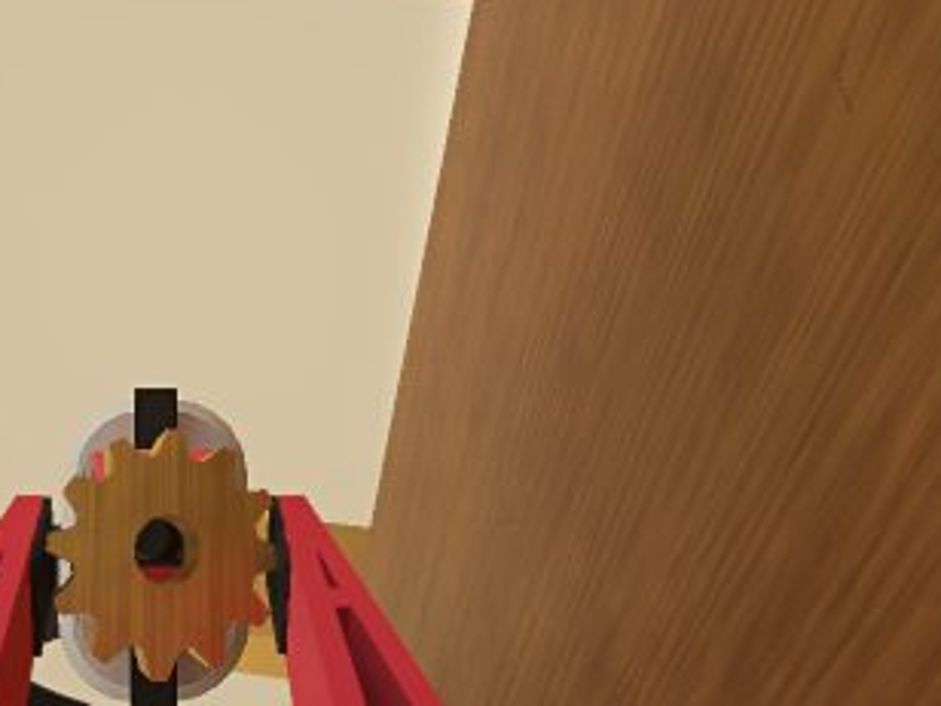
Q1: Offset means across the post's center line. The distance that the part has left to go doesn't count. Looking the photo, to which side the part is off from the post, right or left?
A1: Right
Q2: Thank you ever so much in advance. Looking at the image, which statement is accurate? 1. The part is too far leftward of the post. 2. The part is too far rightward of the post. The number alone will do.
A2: 2
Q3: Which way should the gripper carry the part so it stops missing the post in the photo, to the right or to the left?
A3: It should carry it to the left.
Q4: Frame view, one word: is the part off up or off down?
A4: down
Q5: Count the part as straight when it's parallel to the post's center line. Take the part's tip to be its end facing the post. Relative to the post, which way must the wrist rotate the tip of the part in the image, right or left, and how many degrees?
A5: Right, 8 degrees
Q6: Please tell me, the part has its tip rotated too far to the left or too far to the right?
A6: Too far to the left.
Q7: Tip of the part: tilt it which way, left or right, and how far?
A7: 8° to the right
